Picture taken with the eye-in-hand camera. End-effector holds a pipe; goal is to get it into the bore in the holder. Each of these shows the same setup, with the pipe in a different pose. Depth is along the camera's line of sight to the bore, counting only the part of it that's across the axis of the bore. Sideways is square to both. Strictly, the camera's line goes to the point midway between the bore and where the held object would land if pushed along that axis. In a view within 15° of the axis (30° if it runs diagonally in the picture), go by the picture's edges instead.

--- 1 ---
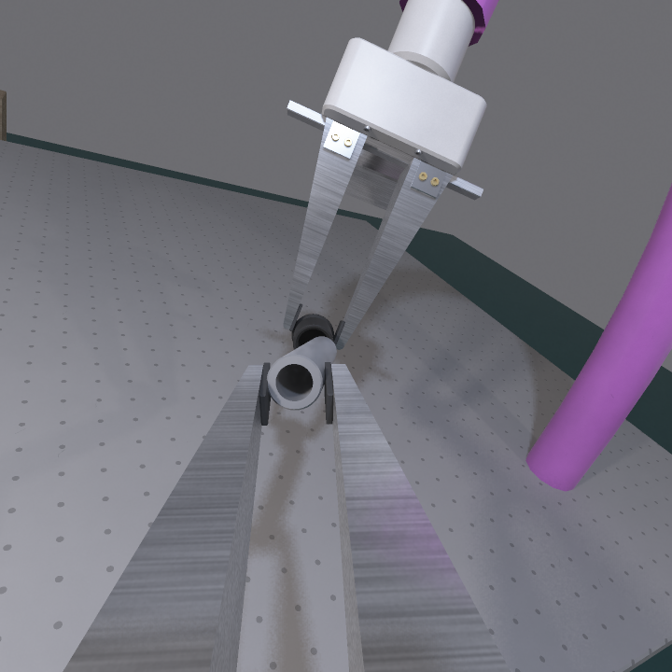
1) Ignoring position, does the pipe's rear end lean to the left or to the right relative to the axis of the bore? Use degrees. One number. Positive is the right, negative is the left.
-5

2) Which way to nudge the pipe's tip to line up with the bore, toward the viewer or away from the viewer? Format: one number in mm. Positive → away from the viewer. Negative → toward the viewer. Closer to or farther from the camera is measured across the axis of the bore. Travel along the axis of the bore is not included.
-2.1
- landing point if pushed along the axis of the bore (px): (321, 347)

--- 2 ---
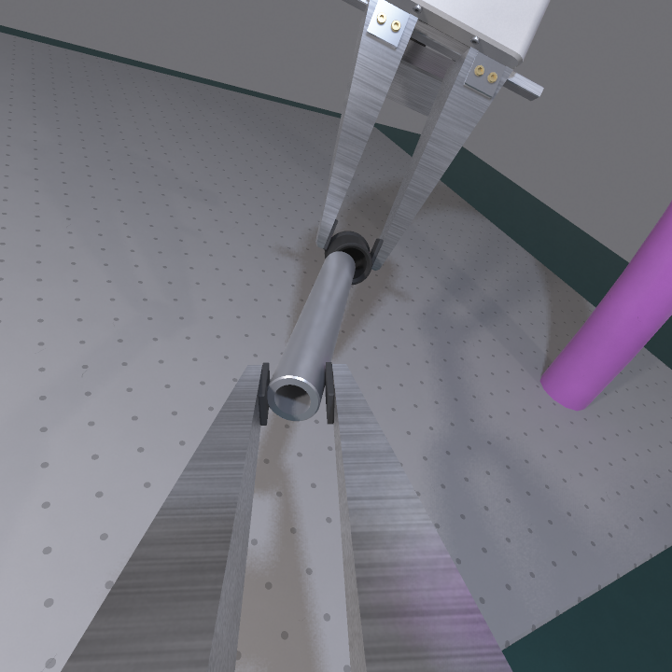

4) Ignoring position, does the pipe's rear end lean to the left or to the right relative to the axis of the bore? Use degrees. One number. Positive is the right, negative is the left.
-11
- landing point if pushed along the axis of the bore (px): (339, 265)

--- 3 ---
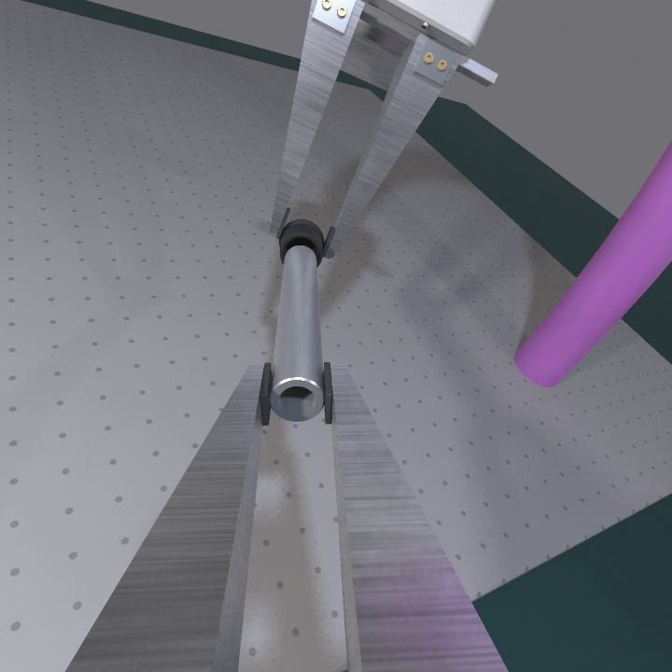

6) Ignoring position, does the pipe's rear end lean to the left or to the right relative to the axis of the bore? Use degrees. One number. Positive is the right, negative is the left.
0

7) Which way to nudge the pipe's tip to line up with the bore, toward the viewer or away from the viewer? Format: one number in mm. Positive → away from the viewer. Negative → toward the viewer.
0.0
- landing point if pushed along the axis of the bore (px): (300, 254)

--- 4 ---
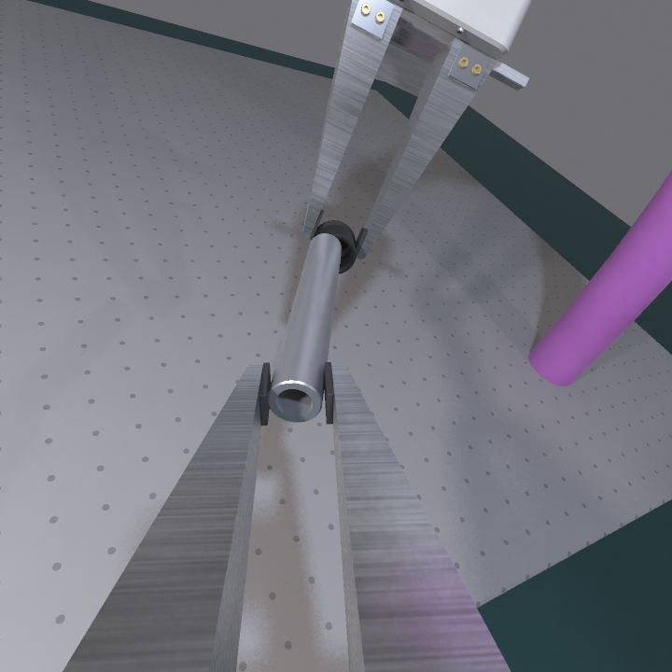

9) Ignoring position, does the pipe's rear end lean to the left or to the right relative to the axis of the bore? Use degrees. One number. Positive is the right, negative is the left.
-7

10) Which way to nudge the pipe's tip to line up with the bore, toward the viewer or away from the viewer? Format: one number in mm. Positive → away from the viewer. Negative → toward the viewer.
+9.4
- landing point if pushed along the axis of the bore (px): (324, 240)

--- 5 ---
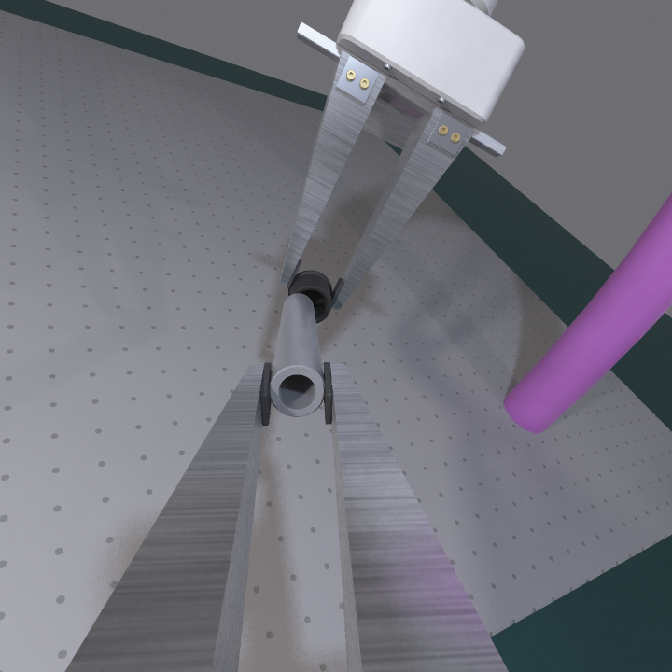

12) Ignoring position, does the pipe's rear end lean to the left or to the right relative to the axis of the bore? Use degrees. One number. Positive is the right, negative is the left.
+1

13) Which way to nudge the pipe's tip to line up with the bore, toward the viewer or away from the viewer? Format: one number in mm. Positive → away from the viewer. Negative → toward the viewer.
+0.2
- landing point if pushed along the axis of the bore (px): (298, 305)

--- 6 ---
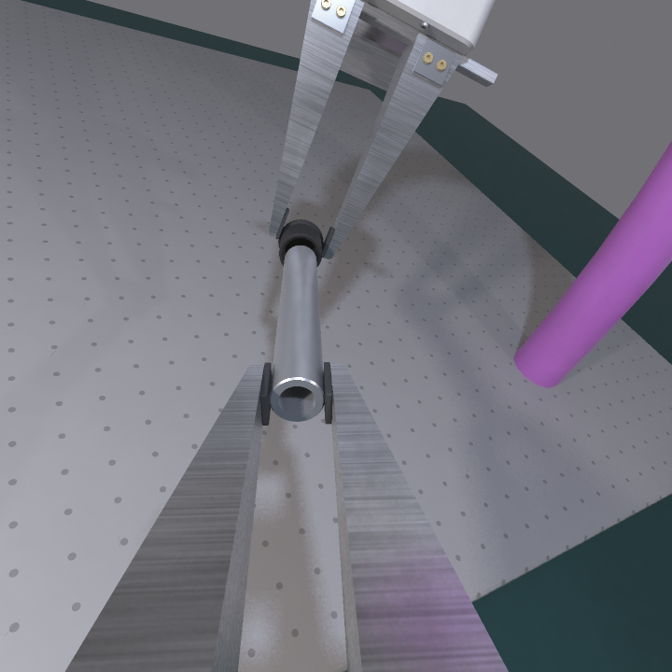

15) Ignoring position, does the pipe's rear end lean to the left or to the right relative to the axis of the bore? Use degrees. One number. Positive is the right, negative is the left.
0

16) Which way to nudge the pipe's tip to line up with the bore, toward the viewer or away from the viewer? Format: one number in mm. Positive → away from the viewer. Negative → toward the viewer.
0.0
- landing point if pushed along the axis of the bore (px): (300, 254)

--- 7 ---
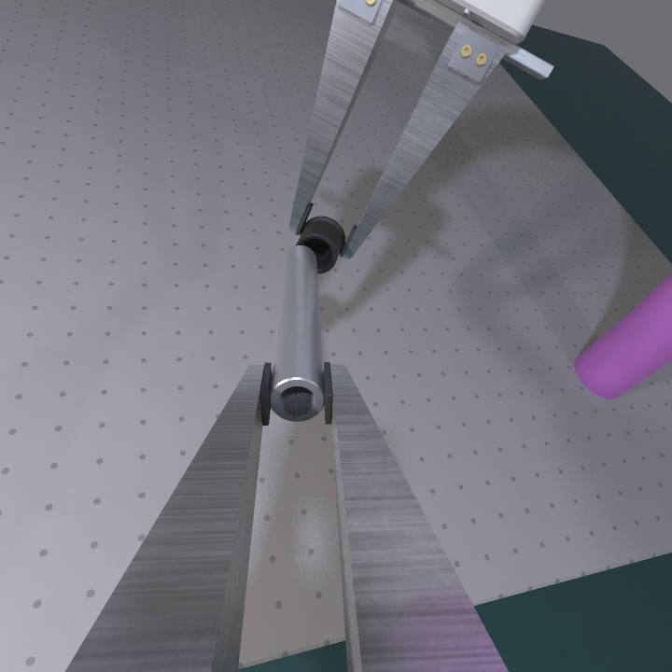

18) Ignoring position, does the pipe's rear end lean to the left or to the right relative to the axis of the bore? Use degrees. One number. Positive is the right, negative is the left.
+9

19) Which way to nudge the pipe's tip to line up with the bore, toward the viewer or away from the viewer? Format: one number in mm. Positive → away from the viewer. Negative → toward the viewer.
-3.0
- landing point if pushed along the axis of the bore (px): (303, 254)

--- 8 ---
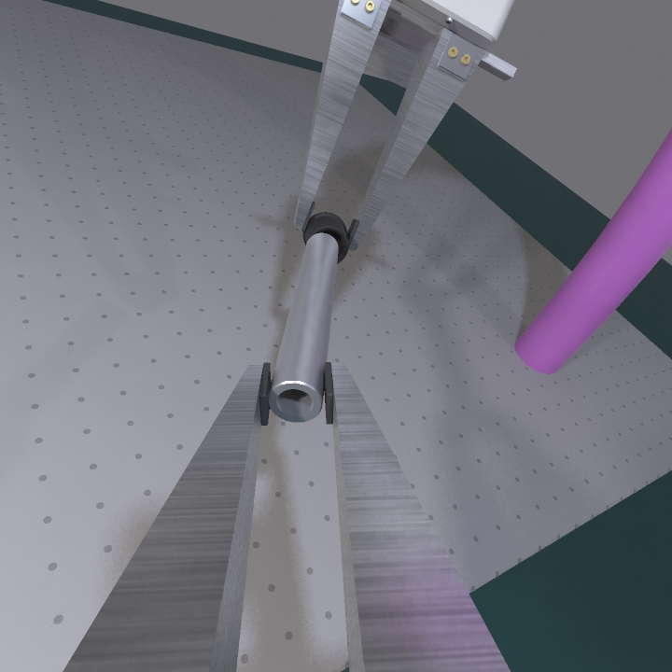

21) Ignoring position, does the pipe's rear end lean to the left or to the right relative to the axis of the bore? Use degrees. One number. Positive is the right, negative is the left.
-9

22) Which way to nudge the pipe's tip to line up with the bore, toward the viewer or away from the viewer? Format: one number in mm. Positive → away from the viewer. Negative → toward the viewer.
+5.7
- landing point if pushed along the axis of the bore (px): (320, 238)
